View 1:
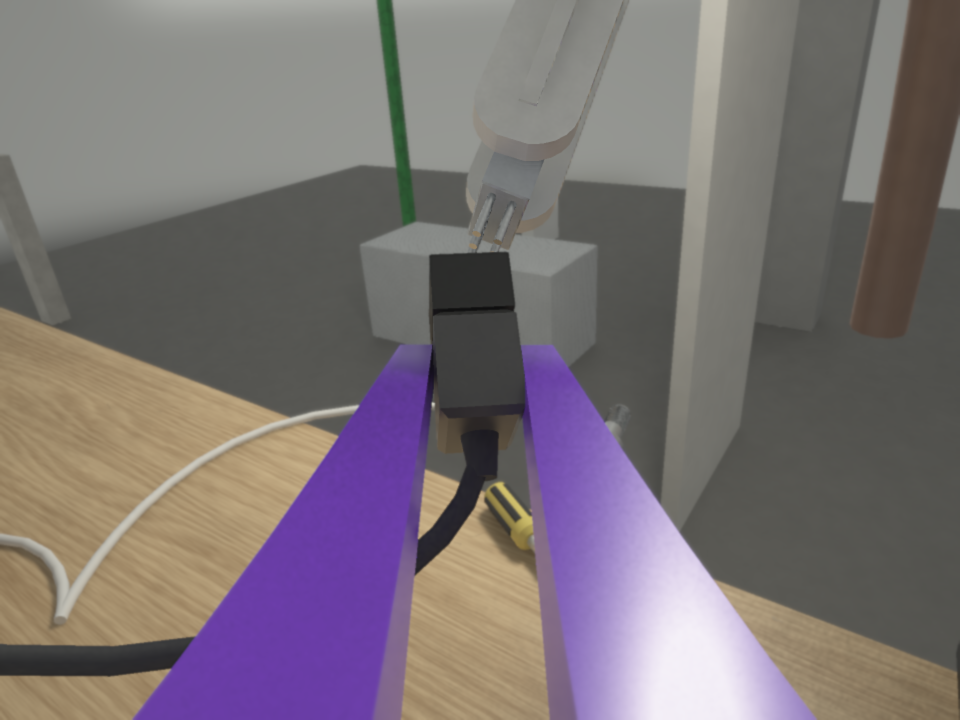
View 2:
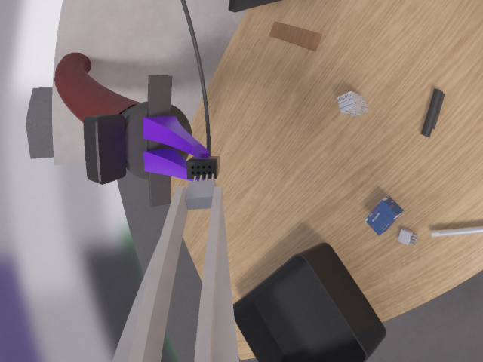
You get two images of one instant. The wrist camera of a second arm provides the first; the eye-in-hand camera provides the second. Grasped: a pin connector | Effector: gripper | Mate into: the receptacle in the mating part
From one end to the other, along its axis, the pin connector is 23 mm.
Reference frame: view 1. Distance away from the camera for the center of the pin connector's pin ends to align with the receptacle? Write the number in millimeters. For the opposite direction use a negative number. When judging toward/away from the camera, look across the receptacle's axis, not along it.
-3.7
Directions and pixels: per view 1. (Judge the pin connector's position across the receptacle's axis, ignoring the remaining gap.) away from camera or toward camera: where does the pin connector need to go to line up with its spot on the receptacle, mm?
toward camera, 3.7 mm
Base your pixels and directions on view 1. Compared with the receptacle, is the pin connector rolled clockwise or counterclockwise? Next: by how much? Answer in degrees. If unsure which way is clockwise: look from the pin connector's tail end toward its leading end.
Counterclockwise, 6°
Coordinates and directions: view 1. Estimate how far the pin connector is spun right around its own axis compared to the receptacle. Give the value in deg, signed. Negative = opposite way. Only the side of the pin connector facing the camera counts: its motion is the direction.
6
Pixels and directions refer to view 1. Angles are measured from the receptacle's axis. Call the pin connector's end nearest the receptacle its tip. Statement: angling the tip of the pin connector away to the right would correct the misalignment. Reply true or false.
true
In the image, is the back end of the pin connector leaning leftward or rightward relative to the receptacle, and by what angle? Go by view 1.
Rightward, 23°
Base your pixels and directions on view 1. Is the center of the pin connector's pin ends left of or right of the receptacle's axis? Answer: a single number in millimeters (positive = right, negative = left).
2.9
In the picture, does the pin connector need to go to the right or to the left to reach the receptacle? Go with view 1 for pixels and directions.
It needs to go to the left.
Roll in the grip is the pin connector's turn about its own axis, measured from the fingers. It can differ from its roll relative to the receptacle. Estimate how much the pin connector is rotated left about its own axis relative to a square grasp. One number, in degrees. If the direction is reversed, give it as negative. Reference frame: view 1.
-6
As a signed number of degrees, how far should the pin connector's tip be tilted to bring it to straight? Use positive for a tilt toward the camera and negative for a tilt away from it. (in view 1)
-4°
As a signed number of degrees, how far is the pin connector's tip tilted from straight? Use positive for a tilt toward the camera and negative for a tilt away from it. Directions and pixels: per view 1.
+4°
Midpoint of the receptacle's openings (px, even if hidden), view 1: (465, 284)
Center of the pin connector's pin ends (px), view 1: (481, 255)
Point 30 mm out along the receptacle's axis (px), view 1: (451, 132)
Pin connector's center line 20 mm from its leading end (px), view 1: (516, 165)
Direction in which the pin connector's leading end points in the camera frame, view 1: [-0.31, 0.85, -0.42]
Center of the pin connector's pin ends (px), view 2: (204, 178)
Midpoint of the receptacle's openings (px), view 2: (201, 170)
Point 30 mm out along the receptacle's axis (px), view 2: (191, 181)
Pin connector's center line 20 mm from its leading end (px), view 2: (200, 200)
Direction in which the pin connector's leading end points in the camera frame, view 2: [0.00, -0.60, 0.80]
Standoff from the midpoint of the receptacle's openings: 7.1 mm
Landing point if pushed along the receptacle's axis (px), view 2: (206, 175)
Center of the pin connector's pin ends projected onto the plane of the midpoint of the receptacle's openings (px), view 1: (485, 294)
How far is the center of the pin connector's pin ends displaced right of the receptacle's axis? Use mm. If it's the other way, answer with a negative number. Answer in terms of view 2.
3.3
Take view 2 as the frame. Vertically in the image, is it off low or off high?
Low
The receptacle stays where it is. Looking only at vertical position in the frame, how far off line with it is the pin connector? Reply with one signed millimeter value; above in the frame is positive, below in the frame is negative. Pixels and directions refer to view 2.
-3.3 mm
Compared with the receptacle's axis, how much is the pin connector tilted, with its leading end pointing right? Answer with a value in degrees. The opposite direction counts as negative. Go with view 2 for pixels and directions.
-1
